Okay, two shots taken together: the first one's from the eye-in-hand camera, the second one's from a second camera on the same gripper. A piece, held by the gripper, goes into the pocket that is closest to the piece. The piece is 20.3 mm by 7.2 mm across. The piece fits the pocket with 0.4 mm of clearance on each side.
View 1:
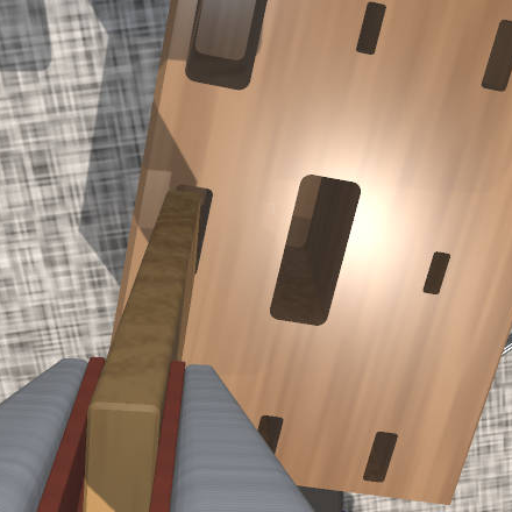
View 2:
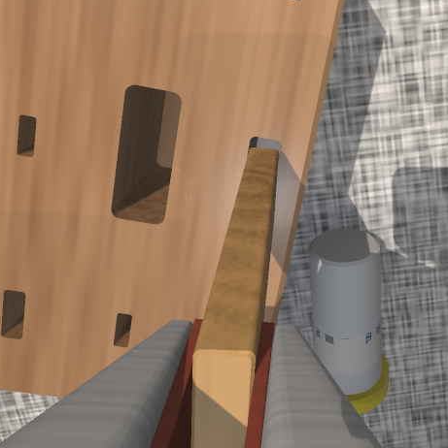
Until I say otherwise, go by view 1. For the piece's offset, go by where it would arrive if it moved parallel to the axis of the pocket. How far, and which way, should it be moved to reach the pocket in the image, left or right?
1 mm right
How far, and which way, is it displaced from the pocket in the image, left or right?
1 mm left
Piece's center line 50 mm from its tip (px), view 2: [235, 338]
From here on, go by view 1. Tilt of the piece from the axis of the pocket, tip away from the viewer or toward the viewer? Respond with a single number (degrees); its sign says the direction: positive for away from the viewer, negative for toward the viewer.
3
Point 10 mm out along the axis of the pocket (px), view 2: [255, 193]
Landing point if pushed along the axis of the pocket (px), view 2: [263, 179]
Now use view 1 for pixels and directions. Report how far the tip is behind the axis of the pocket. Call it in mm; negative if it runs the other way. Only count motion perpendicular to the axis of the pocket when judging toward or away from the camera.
0
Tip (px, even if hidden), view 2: [262, 185]
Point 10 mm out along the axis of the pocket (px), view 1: [183, 253]
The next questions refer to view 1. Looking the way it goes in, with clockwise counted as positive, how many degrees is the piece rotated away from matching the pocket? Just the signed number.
-7
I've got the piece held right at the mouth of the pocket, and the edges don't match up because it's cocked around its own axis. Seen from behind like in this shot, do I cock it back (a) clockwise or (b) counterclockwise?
a
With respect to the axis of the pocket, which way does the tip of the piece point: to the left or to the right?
Right
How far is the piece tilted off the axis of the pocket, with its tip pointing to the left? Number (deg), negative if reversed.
-2
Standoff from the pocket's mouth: 4 mm
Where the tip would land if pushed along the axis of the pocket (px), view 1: [182, 228]
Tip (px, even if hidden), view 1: [180, 236]
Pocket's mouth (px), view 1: [186, 231]
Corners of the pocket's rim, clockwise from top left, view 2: [250, 135], [282, 141], [267, 216], [237, 211]
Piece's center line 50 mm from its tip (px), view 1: [140, 403]
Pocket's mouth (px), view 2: [259, 177]
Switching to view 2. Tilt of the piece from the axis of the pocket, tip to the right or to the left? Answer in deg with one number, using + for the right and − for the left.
-2
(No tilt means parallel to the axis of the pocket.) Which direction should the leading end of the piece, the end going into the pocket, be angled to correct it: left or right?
right
